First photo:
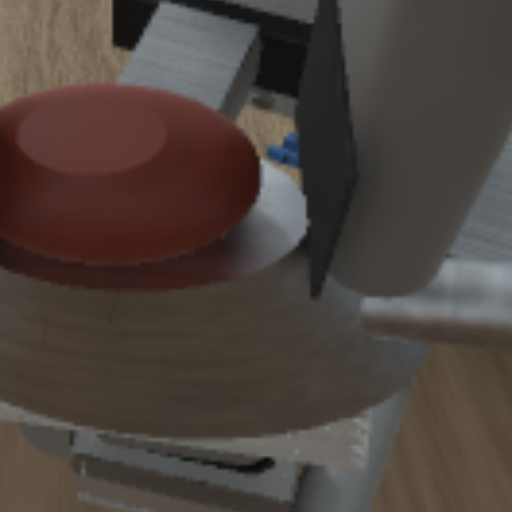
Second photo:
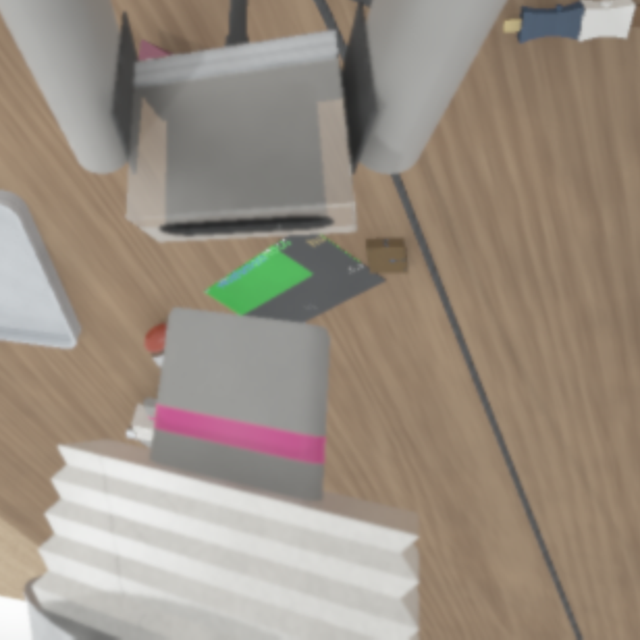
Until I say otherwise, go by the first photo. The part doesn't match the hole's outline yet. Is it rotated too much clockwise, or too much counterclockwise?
It's rotated too much counterclockwise.
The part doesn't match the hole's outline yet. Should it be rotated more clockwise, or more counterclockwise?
It should be rotated more clockwise.
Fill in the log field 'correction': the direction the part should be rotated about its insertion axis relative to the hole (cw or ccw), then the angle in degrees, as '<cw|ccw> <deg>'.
cw 2
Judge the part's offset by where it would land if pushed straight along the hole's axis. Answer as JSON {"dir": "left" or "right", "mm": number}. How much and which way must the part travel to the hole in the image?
{"dir": "right", "mm": 1.1}
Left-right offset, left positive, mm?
1.1 mm
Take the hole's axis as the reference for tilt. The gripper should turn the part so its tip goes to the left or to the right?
So the tip goes to the left.
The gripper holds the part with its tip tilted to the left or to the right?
The tip is tilted to the right.
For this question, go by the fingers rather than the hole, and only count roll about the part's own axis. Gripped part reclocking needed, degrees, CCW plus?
+9°
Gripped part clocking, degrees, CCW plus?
-9°
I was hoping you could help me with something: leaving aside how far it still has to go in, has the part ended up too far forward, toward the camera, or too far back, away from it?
forward
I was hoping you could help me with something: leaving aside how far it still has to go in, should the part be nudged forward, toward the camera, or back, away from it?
back
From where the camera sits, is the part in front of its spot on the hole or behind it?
in front
